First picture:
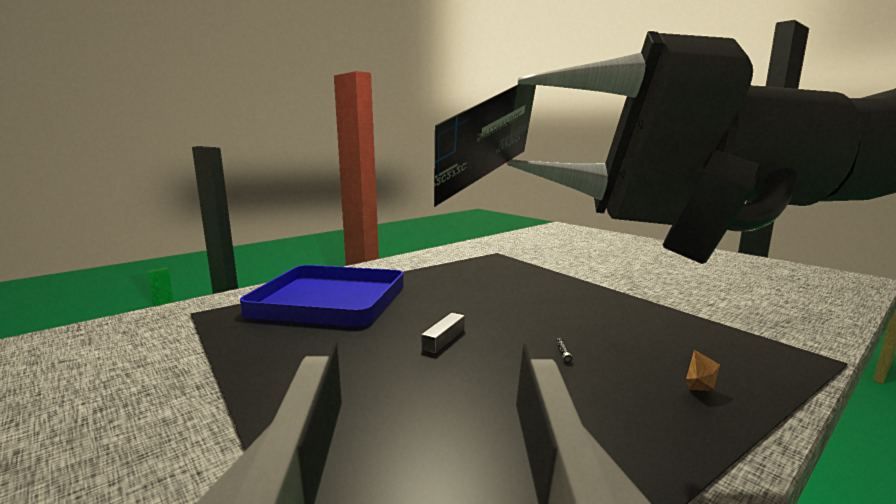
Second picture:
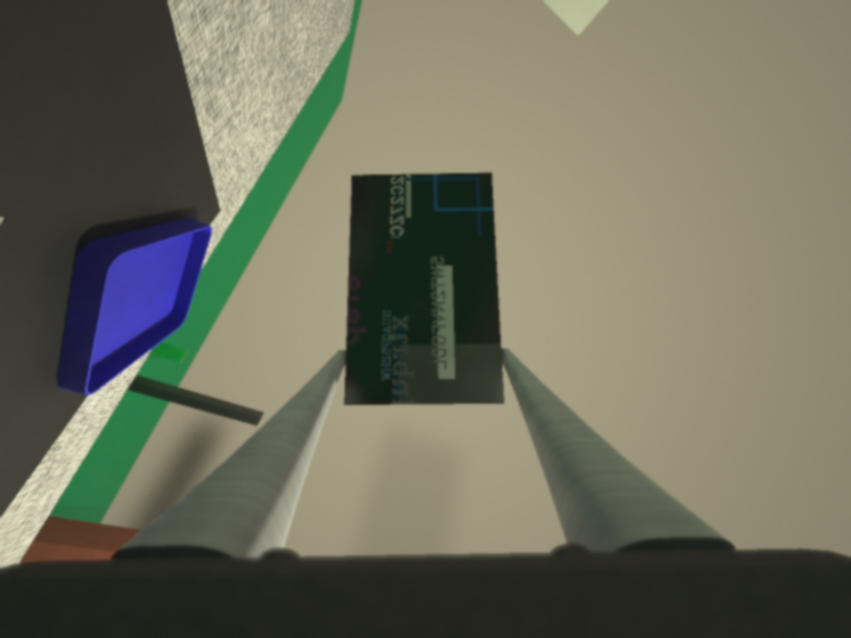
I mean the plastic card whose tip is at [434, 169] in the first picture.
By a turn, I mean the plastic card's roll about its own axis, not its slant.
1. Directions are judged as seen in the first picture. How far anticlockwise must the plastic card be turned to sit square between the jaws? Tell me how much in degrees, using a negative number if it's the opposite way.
+1.0

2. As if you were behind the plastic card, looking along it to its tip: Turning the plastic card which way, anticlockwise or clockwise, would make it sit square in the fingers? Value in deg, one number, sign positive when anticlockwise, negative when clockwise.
-1.0

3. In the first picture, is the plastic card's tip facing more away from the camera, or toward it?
toward

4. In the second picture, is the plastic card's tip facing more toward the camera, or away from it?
away
